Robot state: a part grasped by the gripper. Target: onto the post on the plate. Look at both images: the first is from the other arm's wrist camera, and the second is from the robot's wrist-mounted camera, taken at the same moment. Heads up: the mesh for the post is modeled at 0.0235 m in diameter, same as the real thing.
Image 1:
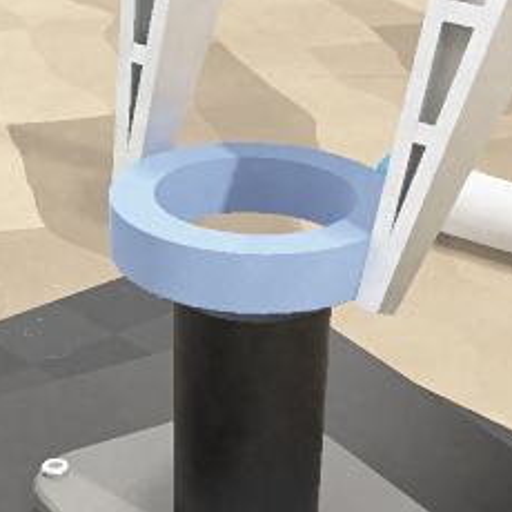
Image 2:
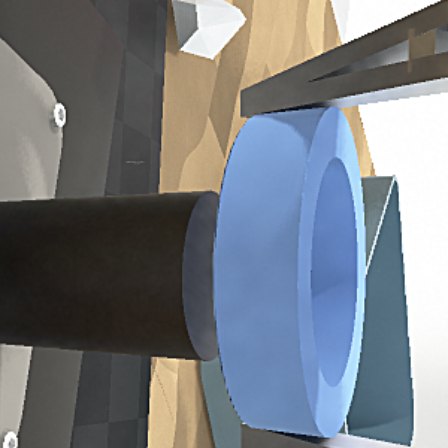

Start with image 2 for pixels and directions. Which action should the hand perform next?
It's lined up and straight, so push it straight on.

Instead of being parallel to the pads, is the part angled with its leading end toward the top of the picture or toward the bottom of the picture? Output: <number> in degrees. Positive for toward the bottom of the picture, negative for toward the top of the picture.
0
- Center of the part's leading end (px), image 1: (254, 251)
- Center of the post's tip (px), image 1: (253, 286)
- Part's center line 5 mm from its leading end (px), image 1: (255, 219)
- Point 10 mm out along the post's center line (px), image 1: (255, 222)
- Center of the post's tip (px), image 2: (211, 275)
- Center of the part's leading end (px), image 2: (261, 271)
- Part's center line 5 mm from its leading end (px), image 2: (303, 272)
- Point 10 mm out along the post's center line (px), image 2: (292, 277)
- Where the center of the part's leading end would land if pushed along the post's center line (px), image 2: (214, 271)
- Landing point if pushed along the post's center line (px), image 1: (252, 290)

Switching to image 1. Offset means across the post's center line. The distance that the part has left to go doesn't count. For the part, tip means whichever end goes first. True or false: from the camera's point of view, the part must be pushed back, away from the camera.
True

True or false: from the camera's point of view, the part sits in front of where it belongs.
True
